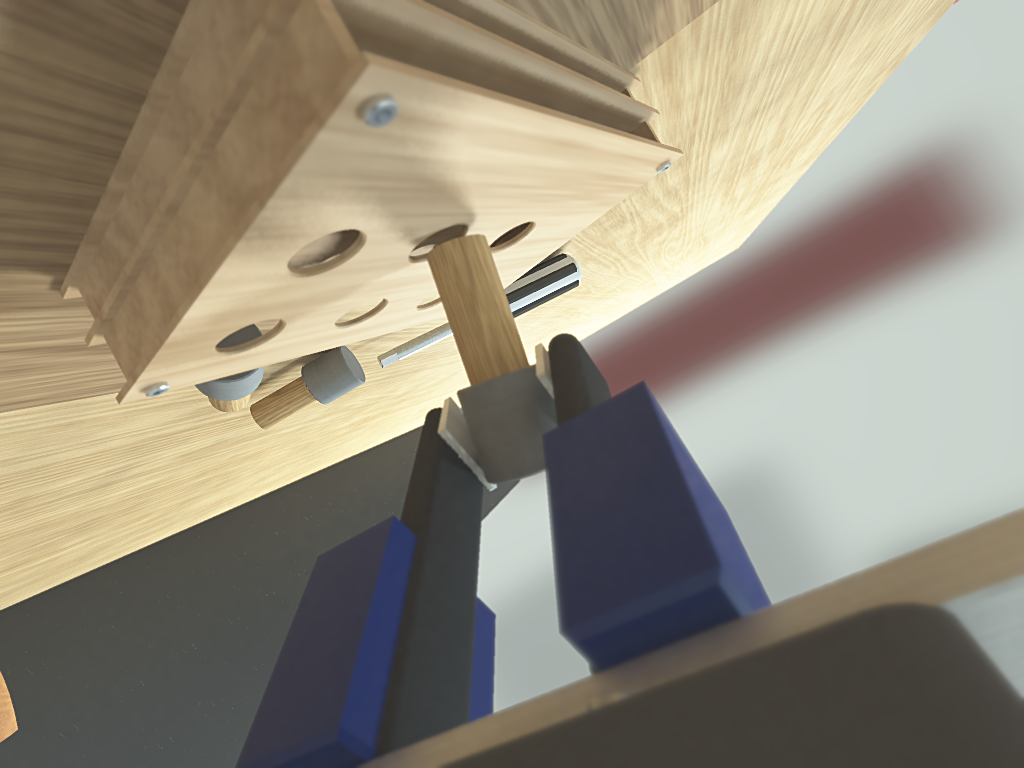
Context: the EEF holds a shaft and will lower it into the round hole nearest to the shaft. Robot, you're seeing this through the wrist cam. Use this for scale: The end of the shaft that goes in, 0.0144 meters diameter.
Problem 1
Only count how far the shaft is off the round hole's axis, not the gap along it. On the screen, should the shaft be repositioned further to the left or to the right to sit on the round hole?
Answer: It should be repositioned further to the left.
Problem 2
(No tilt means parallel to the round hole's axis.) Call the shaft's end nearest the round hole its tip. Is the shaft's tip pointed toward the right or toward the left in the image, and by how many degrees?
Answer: Toward the right, 11°
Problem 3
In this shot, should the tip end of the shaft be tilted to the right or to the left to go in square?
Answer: It should be tilted to the left.
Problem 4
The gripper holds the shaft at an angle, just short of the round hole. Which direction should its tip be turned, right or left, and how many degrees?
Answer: Left, 11 degrees
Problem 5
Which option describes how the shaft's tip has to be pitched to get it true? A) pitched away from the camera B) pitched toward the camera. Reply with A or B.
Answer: A
